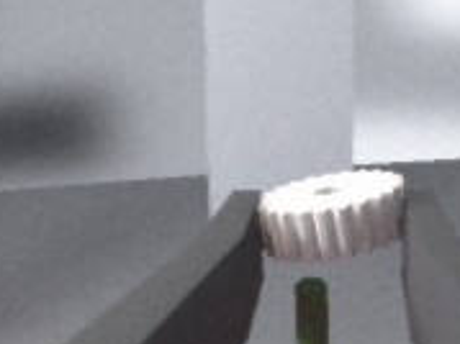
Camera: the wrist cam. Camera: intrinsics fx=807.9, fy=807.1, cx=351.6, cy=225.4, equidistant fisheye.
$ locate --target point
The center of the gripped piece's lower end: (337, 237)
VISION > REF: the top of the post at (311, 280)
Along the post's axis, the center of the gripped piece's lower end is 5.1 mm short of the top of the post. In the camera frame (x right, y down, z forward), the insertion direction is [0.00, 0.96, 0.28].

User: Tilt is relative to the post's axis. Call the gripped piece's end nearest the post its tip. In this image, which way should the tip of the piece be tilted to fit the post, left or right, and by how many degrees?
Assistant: Left, 9 degrees
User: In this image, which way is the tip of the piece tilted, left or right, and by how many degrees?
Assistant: Right, 9 degrees
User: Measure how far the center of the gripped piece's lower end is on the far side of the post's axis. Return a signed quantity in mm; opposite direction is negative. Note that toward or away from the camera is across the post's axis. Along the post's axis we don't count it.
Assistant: 8.1
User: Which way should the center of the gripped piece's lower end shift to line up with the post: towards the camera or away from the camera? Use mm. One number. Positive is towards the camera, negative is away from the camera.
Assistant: 8.1
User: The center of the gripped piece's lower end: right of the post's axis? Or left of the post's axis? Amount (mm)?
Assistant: 4.6 mm right
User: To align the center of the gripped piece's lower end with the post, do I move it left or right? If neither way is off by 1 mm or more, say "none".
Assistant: Left
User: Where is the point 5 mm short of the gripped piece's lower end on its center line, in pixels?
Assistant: (332, 210)
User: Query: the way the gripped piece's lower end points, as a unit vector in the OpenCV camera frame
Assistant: [0.16, 0.95, 0.28]
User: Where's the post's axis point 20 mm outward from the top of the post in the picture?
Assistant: (309, 165)
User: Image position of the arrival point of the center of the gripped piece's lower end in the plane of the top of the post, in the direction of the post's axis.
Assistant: (337, 264)
